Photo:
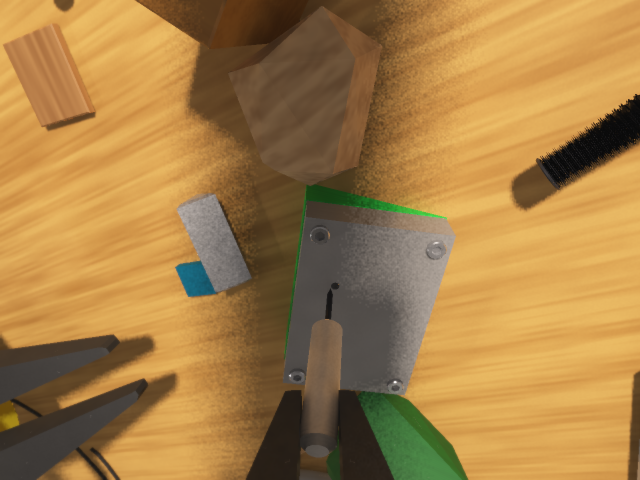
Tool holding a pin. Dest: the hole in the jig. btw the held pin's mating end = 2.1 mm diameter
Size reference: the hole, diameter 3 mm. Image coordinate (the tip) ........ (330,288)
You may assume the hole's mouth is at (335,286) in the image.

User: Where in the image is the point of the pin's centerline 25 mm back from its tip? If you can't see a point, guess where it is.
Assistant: (326,342)

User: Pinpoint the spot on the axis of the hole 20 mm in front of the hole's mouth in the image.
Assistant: (337,321)

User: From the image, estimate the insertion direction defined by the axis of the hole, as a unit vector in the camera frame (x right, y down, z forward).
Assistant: [0.00, -0.47, 0.88]

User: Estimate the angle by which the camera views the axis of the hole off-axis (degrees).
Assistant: 34

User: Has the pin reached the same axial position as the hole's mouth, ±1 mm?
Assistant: Yes

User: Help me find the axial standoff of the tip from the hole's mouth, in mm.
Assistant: 0.2

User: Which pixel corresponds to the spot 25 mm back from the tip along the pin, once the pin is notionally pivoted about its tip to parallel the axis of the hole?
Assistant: (332,334)

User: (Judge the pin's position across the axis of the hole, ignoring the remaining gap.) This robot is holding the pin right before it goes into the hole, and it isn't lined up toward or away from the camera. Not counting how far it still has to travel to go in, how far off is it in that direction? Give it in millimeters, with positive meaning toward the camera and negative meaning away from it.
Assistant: -1.0 mm

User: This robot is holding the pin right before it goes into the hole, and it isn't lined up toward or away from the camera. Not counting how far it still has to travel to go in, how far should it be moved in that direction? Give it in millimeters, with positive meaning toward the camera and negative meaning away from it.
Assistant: +1.0 mm

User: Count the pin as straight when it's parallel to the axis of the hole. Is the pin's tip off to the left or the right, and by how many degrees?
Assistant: The right, 5°

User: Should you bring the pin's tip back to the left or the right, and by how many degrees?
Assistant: The left, 5°

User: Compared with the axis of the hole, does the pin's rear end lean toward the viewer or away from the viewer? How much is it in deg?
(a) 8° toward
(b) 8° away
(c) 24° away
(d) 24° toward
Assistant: b

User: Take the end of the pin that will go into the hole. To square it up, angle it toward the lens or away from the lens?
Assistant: Away from the lens
